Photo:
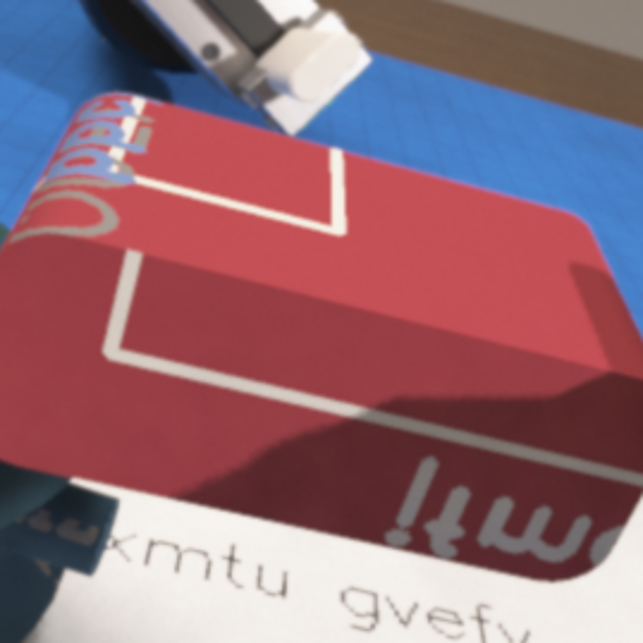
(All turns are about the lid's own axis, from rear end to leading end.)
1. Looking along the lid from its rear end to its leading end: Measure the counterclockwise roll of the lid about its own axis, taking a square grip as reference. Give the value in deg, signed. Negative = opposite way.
-16

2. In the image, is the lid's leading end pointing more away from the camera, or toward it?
Away
